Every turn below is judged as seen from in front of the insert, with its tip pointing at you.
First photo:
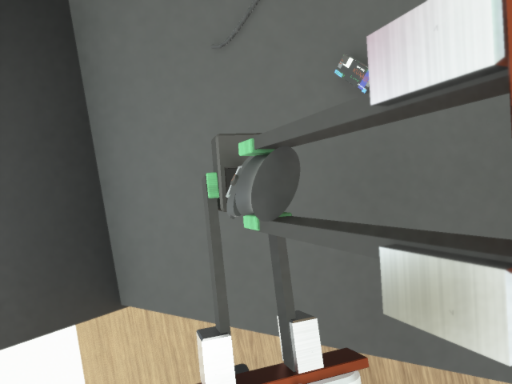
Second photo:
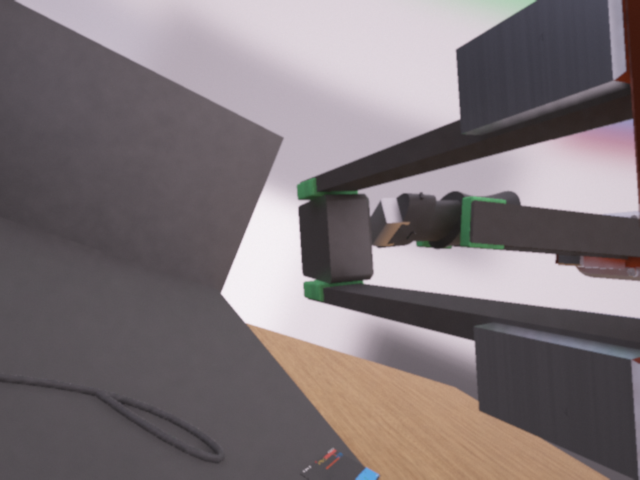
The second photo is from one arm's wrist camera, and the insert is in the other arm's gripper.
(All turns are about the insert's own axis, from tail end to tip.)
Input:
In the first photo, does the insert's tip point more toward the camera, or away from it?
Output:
Away
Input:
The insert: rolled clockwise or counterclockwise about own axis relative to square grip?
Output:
Counterclockwise
